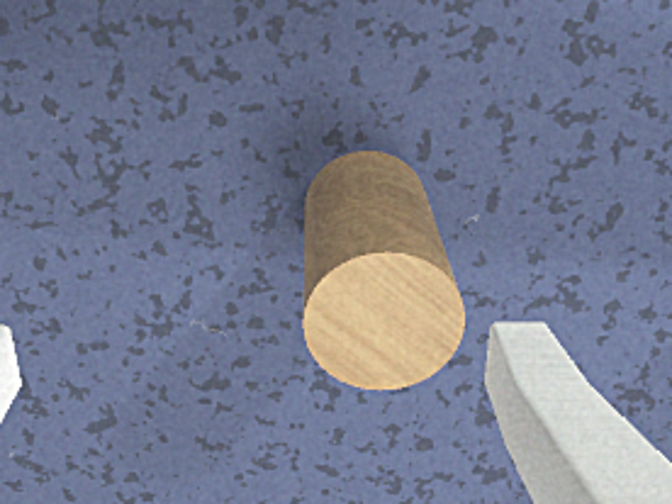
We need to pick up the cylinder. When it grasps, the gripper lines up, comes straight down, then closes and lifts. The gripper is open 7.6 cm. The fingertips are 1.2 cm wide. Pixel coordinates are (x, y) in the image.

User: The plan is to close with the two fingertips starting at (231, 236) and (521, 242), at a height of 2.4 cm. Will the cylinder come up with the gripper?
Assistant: Yes.
